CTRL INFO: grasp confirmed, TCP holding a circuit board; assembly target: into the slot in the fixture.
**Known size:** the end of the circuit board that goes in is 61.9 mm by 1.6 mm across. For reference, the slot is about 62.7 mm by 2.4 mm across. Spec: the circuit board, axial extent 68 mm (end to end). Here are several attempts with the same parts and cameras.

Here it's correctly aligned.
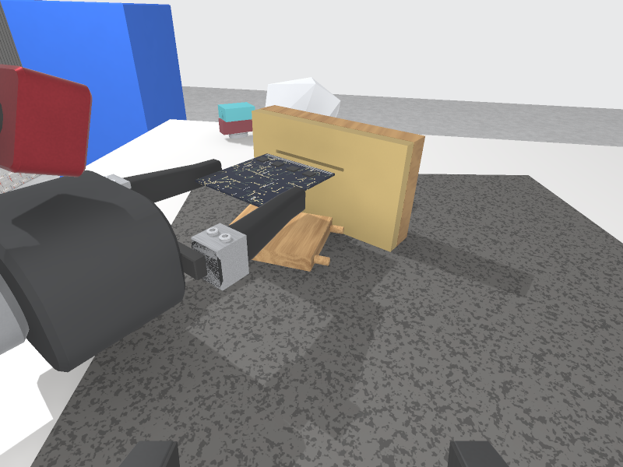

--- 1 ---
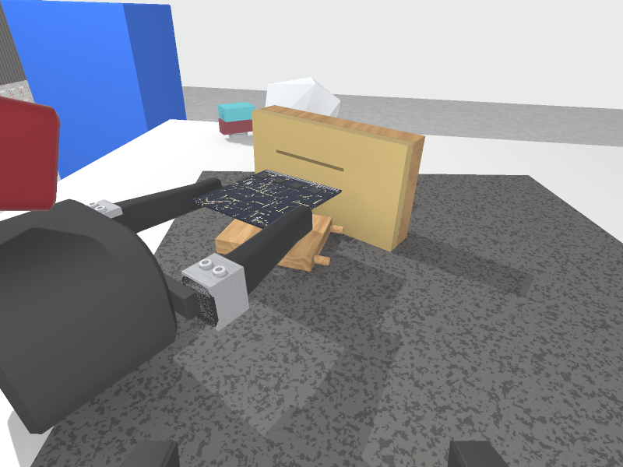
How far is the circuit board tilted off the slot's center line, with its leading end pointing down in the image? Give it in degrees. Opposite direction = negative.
0

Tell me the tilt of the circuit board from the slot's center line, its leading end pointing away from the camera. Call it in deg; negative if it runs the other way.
2

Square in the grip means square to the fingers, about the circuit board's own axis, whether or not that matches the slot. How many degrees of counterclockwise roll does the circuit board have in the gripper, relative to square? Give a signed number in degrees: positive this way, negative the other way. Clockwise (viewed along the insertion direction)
-2
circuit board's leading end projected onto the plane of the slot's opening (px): (324, 169)

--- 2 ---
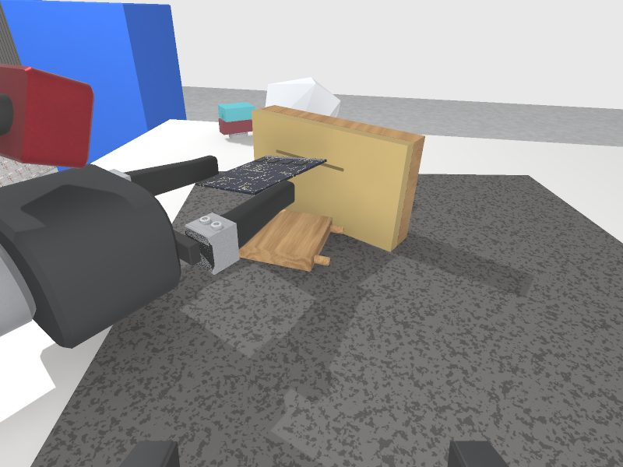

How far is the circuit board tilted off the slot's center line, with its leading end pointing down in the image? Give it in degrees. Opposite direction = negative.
0

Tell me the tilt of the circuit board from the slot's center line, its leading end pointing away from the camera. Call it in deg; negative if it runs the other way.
-4

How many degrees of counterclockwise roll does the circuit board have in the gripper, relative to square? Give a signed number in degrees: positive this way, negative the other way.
12
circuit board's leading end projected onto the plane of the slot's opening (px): (297, 156)

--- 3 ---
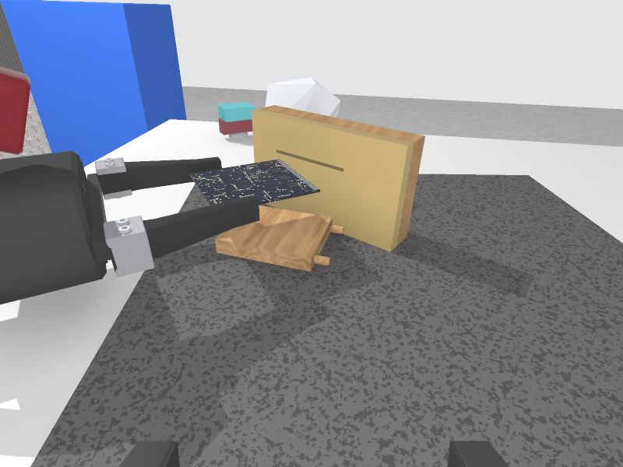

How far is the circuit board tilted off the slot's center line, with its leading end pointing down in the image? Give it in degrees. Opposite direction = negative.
13

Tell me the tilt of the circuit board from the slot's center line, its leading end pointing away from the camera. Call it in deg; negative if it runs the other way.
-22

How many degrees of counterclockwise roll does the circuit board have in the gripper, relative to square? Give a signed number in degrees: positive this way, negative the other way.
0
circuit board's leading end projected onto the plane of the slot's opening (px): (315, 166)

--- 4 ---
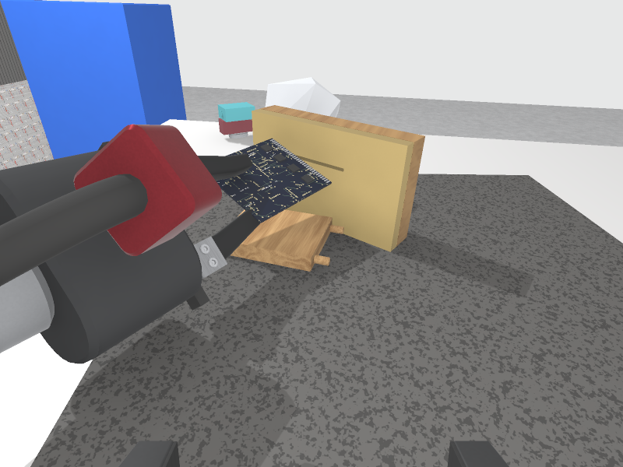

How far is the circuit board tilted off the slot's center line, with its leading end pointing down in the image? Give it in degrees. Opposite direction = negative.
-1

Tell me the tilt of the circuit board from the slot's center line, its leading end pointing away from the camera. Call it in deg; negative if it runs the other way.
-6

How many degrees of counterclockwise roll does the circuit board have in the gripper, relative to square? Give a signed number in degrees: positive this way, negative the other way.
31
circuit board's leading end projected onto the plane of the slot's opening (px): (303, 158)

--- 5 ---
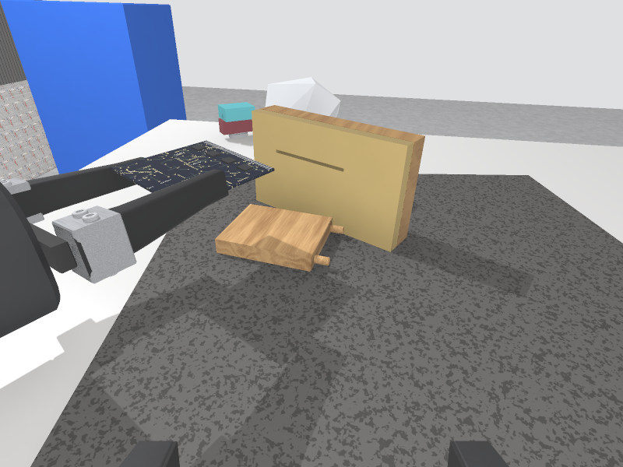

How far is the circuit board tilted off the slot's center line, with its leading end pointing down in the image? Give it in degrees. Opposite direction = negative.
0

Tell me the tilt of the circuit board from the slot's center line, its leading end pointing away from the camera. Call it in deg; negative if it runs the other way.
0

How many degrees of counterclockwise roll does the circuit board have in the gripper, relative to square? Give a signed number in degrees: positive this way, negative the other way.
-12
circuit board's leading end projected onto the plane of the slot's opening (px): (289, 137)

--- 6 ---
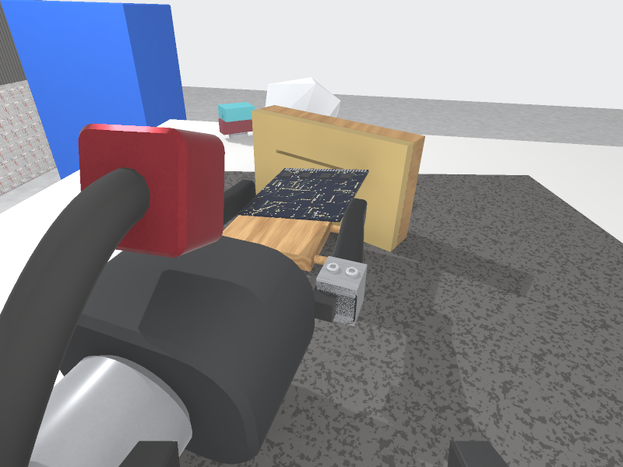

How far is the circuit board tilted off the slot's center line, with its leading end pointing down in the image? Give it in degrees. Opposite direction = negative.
-12

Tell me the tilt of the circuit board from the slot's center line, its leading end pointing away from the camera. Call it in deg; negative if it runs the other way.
12

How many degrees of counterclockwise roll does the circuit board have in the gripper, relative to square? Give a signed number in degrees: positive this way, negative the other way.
8
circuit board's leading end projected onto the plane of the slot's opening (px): (332, 166)

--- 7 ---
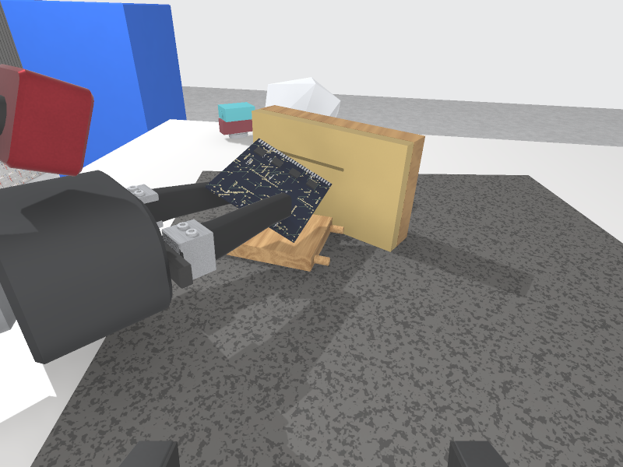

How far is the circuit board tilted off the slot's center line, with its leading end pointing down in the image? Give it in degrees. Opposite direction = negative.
-16

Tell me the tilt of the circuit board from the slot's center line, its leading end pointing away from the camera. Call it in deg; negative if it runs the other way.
9

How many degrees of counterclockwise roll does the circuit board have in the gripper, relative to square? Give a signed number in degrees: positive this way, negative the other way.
-30
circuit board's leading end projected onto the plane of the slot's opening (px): (305, 157)
